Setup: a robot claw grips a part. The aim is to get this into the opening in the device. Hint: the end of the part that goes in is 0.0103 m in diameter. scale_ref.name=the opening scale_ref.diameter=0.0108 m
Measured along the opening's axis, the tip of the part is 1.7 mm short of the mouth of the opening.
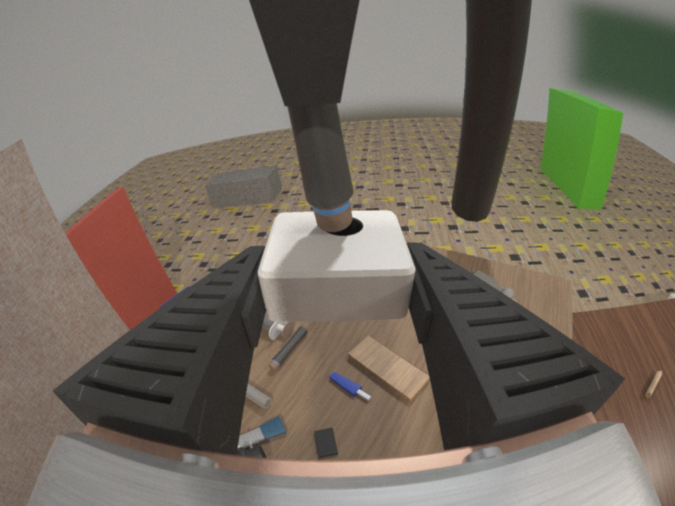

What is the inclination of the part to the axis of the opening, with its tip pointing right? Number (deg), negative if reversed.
8

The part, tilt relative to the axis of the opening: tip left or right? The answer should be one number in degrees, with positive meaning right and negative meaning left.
8

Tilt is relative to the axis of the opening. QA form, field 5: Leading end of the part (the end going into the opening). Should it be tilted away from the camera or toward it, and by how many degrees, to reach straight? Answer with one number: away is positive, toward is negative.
-9°

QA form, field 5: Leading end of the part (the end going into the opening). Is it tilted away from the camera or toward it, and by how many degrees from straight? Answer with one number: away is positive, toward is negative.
9°

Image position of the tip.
(334, 220)

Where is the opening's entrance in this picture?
(343, 225)

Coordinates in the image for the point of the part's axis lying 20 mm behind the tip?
(322, 157)

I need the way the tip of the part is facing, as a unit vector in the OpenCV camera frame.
[0.14, 0.71, 0.68]

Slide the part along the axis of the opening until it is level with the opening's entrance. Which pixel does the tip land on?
(334, 226)
